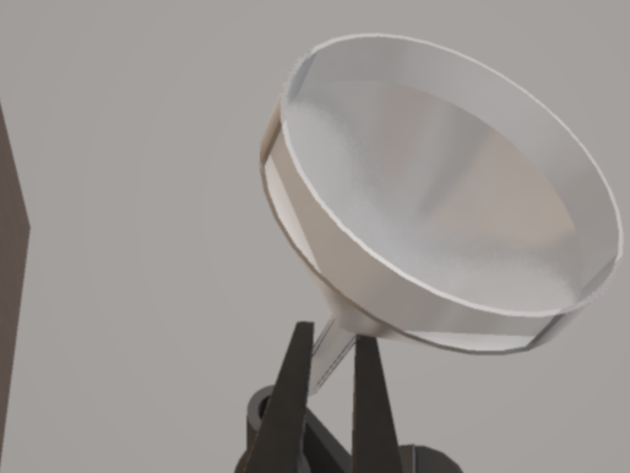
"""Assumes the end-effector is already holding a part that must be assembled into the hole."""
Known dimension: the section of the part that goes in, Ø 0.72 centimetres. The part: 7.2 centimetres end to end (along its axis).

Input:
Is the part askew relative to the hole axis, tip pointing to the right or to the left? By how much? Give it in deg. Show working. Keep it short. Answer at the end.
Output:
Tip at [306, 384]
50 mm back along its center line: [403, 242]
If it were straight, that would be at [324, 226]
The difference has a component of 80.6 px to the right
At about 5.79 px/mm, that's 80.6 / 5.79 = 13.9 mm
Its rear end leans asin(13.9 / 50) = 16° that way, so its tip points to the left
Answer: 16° left
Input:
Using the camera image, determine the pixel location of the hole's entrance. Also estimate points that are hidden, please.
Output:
[276, 410]
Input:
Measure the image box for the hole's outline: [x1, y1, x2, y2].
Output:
[257, 393, 295, 427]
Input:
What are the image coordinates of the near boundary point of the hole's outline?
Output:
[275, 427]
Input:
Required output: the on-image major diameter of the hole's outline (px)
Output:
38
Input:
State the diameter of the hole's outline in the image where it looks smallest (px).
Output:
34
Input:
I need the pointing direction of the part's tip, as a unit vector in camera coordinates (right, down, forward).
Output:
[-0.39, 0.64, 0.66]
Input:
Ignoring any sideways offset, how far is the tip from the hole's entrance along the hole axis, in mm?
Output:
11.5 mm
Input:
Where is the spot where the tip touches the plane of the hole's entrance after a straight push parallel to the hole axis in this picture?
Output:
[303, 411]
